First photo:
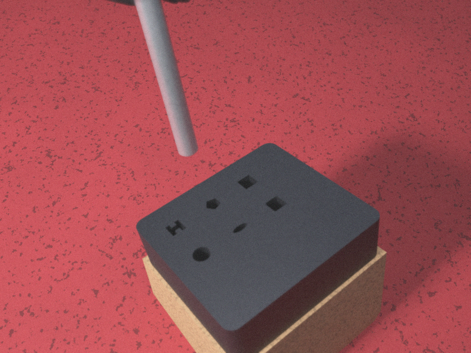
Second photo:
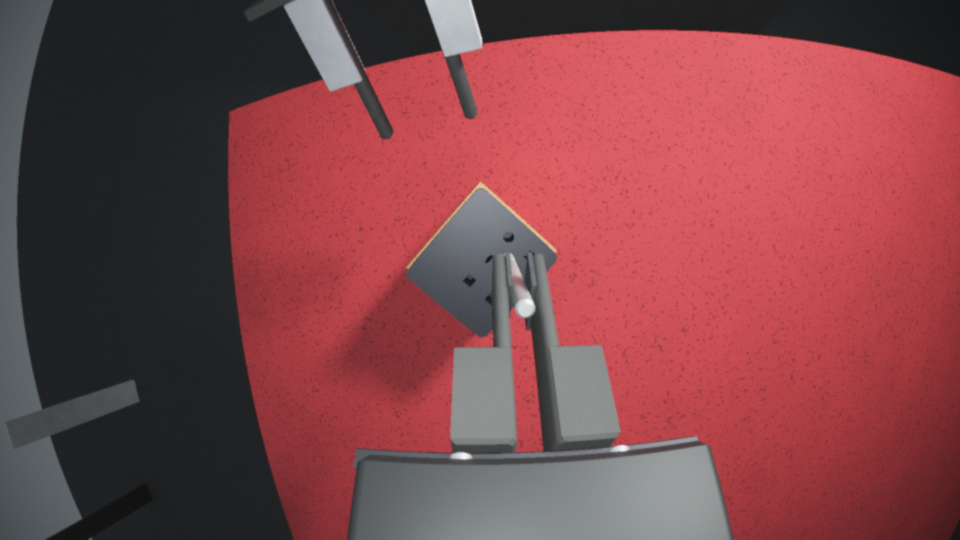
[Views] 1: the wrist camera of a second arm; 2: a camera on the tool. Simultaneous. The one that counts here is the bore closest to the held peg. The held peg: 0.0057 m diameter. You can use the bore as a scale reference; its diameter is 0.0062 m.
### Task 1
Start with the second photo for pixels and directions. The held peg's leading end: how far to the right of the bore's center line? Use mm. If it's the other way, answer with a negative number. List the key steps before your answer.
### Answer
Tip at (507, 258), bore at (508, 237)
Gap along the axis ≈ 41.9 mm
Pushed straight in, it lands at (502, 243)
Its miss has a component of 6.6 px left
Scale that way ≈ 1.79 px/mm
Offset = 6.6 / 1.79 = 3.7 mm
=> -3.7
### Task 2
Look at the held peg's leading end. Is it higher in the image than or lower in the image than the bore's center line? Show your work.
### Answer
Tip at (507, 258), bore at (508, 237)
Gap along the axis ≈ 41.9 mm
Pushed straight in, it lands at (502, 243)
Its miss has a component of 6.3 px toward the bottom of the picture
Scale that way ≈ 1.78 px/mm
Offset = 6.3 / 1.78 = 3.5 mm
=> lower
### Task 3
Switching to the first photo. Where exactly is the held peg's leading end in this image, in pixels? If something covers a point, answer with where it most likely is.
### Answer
(188, 151)
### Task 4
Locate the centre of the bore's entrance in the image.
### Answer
(201, 254)
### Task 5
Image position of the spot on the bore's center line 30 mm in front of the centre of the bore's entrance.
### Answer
(182, 190)
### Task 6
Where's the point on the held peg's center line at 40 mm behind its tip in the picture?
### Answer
(152, 16)
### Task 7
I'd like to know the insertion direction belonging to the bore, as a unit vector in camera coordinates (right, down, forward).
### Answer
[0.14, 0.74, 0.66]
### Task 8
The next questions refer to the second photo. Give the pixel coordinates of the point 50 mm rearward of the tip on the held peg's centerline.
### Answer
(517, 287)
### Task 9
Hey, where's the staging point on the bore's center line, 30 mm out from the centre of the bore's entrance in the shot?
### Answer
(513, 246)
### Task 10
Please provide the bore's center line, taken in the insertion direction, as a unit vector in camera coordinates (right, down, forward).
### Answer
[0.00, -0.22, 0.97]
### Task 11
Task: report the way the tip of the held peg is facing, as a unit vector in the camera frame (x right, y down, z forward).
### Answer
[0.00, -0.22, 0.97]
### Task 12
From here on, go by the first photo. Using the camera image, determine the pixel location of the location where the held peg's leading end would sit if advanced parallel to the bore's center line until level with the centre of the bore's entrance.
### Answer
(214, 246)
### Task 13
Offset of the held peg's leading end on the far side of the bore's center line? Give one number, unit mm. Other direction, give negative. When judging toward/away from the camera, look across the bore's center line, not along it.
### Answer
1.6
